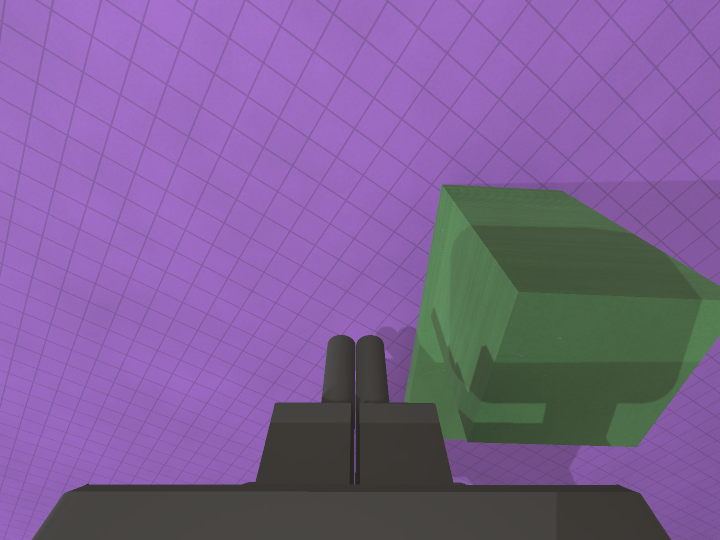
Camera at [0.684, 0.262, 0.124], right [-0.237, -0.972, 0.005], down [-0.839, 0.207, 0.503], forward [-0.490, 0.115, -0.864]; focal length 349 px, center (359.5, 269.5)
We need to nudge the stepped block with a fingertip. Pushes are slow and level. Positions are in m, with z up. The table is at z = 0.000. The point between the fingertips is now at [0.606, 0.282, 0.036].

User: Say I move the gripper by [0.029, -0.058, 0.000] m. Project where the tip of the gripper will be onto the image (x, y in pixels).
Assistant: [536, 230]

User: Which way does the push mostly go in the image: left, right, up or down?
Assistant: right

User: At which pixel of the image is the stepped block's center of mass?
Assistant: [504, 316]

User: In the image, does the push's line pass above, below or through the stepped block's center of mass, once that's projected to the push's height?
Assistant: Above it

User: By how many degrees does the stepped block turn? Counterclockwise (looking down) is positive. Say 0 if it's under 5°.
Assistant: -23
